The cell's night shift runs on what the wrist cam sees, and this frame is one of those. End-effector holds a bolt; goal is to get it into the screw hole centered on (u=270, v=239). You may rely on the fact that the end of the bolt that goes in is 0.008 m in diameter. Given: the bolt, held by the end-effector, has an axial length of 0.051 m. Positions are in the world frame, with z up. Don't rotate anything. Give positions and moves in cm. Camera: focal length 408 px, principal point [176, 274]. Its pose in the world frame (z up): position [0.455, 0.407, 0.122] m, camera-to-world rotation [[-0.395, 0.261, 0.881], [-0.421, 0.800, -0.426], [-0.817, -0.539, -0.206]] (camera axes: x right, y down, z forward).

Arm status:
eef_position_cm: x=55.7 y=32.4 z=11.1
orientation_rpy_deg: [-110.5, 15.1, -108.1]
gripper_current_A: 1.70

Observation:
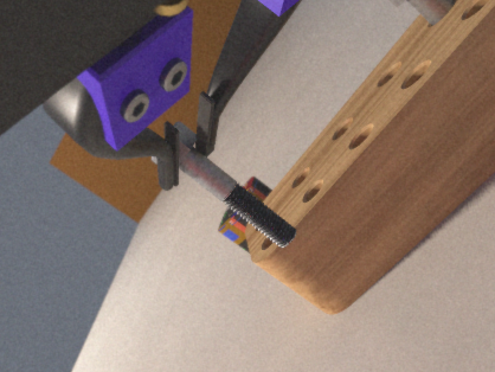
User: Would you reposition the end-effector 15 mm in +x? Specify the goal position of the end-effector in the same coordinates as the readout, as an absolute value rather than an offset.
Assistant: x=57.2 y=32.4 z=11.1
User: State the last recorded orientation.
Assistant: [-110.5, 15.1, -108.1]
